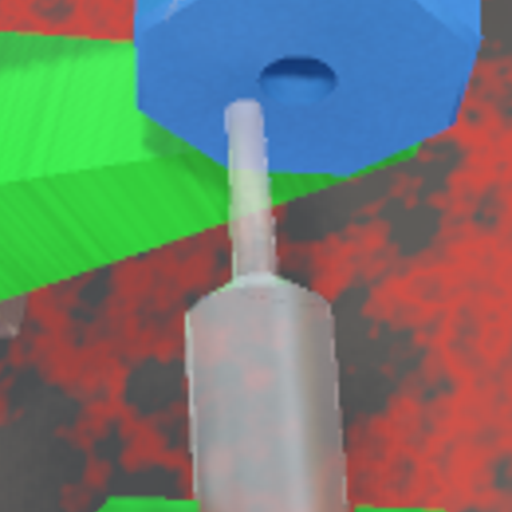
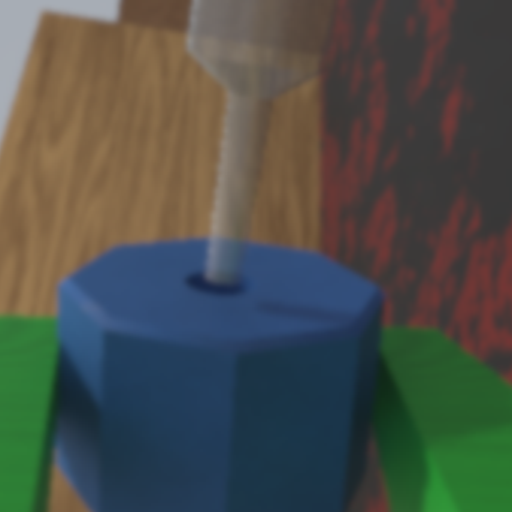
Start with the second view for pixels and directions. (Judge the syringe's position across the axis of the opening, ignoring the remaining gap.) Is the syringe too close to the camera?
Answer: Yes.
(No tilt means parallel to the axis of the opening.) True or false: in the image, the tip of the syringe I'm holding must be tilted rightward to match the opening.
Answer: True
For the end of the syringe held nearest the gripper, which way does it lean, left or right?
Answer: right
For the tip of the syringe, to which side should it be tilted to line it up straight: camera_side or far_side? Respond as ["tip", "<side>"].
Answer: ["tip", "far_side"]
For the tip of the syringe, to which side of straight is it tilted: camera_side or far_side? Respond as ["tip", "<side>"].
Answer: ["tip", "camera_side"]
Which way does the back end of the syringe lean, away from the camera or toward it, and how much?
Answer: Away from the camera, 4 degrees.
